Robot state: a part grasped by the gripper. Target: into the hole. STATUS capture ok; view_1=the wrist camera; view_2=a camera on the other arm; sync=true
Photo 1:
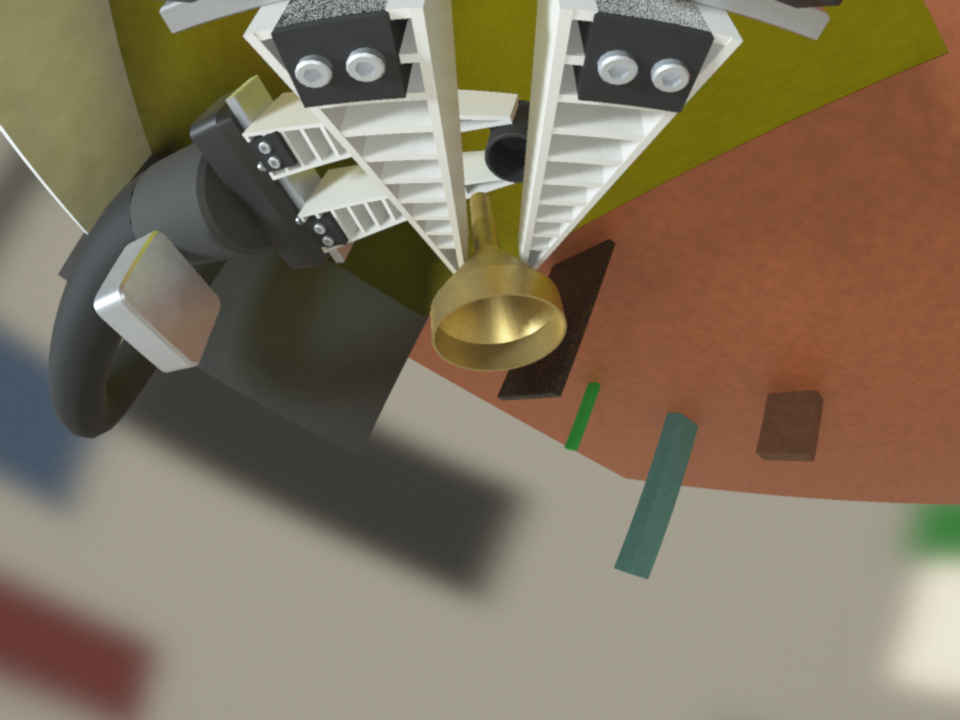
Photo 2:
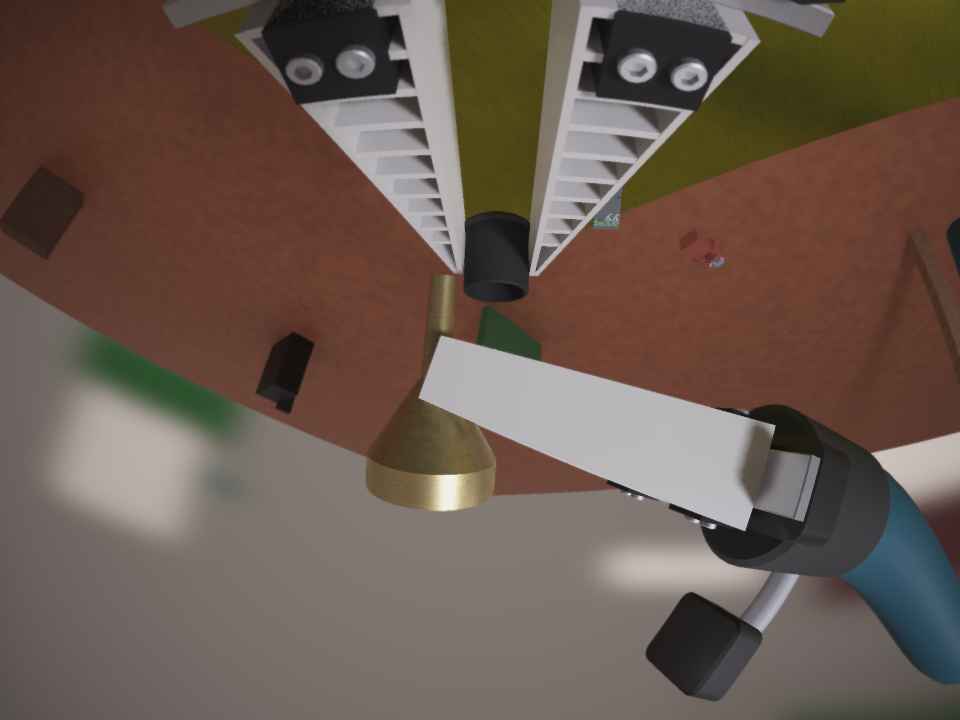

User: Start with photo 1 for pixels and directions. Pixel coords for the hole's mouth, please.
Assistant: x=514, y=159
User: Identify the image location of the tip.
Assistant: x=479, y=199
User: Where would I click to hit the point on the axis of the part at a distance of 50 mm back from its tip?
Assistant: x=494, y=302
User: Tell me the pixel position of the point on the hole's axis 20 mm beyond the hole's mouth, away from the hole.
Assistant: x=508, y=194
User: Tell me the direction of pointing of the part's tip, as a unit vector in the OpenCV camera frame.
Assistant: [-0.09, -0.85, 0.52]
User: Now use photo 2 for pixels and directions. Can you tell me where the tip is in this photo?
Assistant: x=443, y=276
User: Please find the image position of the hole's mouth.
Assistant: x=495, y=292
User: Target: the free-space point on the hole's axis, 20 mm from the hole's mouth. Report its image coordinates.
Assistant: x=494, y=353
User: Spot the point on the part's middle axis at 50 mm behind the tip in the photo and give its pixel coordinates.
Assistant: x=432, y=445
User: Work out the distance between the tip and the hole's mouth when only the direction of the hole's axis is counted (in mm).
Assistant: 1 mm
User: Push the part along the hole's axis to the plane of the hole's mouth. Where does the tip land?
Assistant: x=443, y=273
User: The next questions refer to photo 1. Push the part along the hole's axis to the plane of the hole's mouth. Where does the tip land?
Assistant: x=479, y=197
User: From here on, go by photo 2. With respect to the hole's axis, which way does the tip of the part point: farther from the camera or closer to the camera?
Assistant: closer
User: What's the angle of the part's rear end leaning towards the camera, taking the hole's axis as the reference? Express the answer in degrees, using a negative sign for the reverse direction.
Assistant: -14.3
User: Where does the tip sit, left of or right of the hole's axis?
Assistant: left
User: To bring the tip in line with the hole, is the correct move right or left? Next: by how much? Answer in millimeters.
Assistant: right, 16 mm
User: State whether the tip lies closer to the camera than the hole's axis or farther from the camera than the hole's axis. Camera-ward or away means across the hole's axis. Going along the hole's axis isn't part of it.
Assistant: closer
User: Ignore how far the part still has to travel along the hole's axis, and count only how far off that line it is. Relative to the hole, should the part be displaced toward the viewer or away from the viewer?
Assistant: Away from the viewer
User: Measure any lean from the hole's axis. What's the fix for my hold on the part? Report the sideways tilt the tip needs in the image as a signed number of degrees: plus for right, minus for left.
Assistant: -2.1°
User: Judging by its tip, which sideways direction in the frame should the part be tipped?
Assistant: Left
